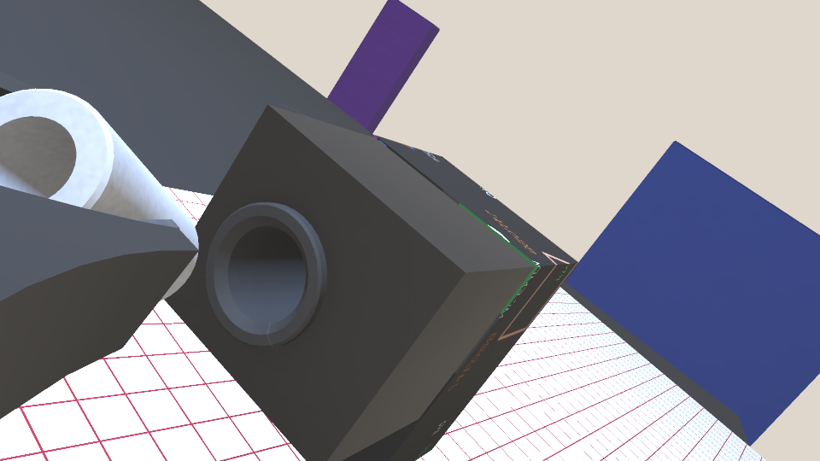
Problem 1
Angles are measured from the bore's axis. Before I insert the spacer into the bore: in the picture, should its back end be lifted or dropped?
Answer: Dropped
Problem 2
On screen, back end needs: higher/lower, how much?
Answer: Lower, 14.9°
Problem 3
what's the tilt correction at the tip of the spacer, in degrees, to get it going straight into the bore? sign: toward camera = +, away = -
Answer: +29.3°
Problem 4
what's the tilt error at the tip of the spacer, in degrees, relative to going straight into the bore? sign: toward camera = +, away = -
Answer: -29.3°
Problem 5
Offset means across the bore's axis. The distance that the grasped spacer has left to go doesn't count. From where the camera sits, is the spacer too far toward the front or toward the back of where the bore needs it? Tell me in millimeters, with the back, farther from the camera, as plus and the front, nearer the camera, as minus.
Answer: +5 mm
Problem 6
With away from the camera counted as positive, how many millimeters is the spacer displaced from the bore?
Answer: 5 mm
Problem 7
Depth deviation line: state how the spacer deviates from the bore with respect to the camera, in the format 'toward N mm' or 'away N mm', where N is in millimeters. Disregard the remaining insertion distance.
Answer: away 5 mm
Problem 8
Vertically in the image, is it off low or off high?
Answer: High
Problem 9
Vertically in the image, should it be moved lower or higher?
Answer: Lower
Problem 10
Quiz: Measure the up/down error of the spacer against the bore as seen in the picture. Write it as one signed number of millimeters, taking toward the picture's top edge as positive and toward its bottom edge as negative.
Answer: +4 mm
